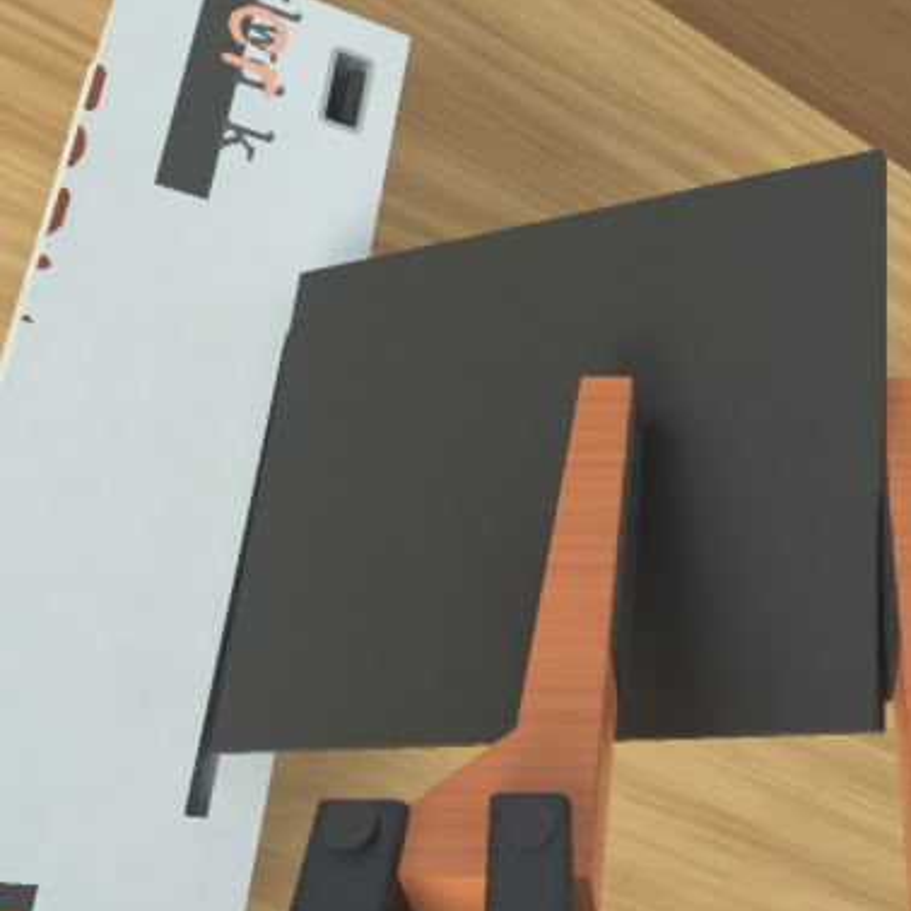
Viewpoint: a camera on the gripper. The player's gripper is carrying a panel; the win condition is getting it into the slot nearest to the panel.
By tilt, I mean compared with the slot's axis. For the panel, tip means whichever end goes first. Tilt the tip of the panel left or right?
Right

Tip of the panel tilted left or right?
Left

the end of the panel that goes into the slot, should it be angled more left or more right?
right

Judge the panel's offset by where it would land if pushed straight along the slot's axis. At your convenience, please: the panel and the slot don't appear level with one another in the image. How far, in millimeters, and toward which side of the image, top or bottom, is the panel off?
Toward the top, 7.3 mm

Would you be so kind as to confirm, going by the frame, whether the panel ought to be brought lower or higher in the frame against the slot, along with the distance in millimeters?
Lower, 7.3 mm
